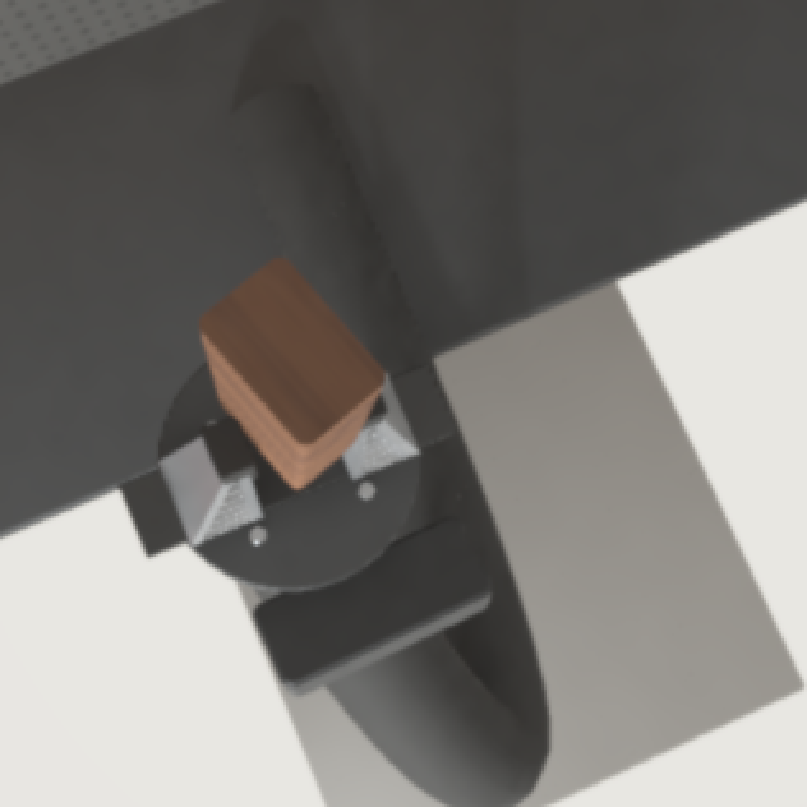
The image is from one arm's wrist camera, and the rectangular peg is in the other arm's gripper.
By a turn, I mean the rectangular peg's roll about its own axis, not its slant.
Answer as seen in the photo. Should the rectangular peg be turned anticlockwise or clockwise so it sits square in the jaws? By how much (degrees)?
Clockwise, 18 deg

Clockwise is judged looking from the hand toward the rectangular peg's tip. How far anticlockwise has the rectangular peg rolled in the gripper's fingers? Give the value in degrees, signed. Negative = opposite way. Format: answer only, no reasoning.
-18

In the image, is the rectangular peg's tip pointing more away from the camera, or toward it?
Toward

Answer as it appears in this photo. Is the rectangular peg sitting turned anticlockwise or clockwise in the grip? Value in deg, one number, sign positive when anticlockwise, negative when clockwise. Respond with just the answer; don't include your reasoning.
18

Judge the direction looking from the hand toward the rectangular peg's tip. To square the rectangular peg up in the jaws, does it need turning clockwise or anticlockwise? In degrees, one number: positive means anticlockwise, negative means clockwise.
18
